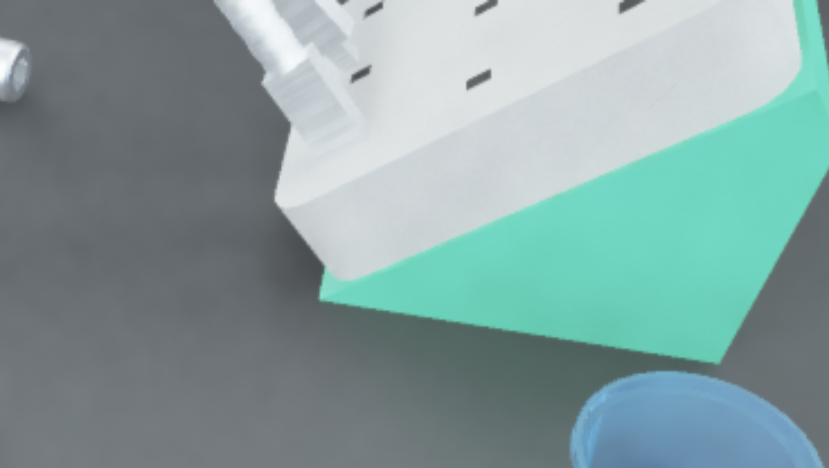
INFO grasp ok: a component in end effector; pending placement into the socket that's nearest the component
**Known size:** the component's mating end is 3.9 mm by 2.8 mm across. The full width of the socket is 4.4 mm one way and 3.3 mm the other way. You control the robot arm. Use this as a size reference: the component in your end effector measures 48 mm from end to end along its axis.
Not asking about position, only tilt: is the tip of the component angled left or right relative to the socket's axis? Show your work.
Tip at (352,64)
10 mm back along its center line: (317,26)
If it were straight, that would be at (324,22)
The difference has a component of 7.6 px left
At about 5.87 px/mm, that's 7.6 / 5.87 = 1.3 mm
Its tail end leans asin(1.3 / 10) = 7° that way, so its tip points right
So: right
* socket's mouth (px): (360,74)
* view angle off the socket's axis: 66°
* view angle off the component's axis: 70°
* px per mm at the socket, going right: 5.7
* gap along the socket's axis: 2.6 mm
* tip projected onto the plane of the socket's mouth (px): (360,74)
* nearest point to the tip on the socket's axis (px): (353,63)
